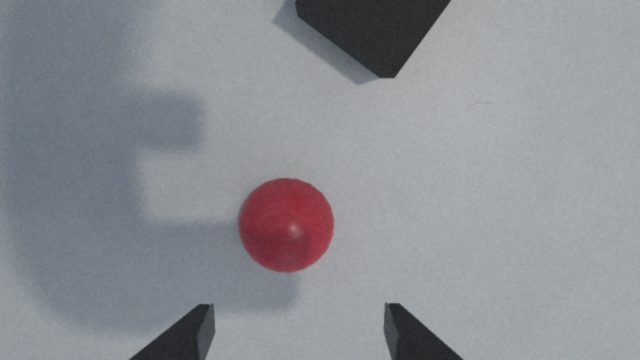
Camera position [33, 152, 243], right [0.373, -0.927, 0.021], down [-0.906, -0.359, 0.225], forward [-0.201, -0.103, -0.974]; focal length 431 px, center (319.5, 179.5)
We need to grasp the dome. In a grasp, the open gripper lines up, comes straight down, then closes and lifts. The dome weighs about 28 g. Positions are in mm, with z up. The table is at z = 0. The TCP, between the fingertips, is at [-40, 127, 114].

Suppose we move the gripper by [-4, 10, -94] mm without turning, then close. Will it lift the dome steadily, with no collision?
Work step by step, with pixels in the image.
Open fingertips: [231, 226] and [335, 225]
Their height above the table: 21 mm
Way in: clear.
The fingers overlap it by 8 mm from their tips.
They meet a corner or a slope.
That's too steep for friction to hold.
Answer: No.
